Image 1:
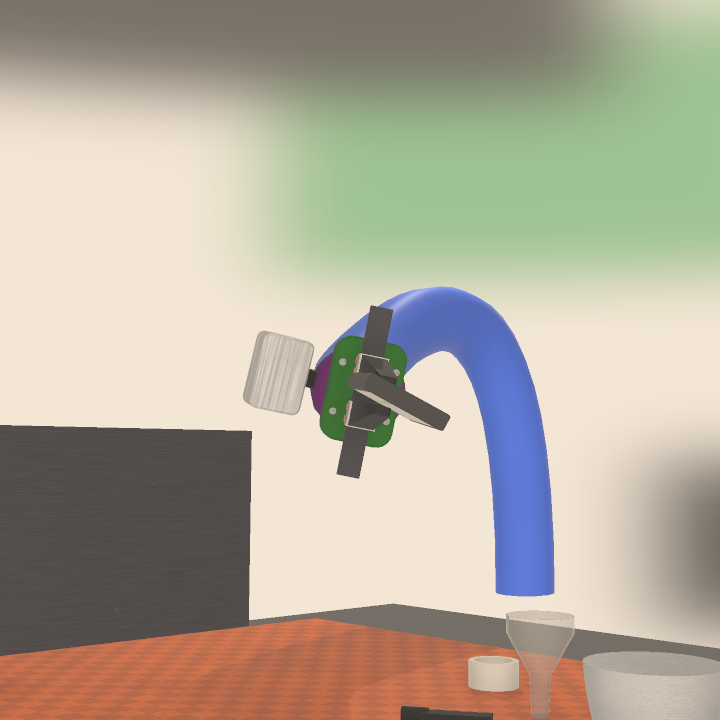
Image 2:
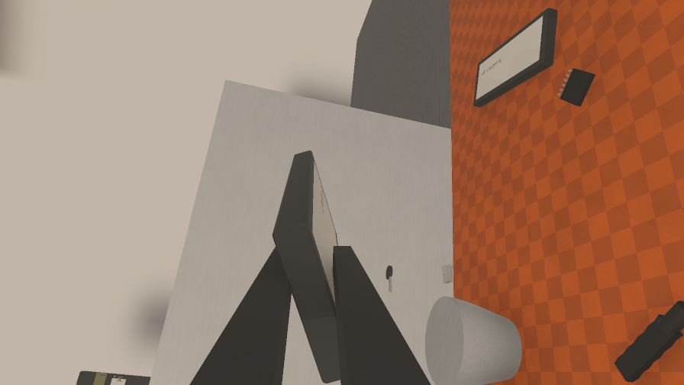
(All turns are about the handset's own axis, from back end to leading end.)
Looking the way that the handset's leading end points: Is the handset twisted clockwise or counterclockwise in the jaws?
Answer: counterclockwise
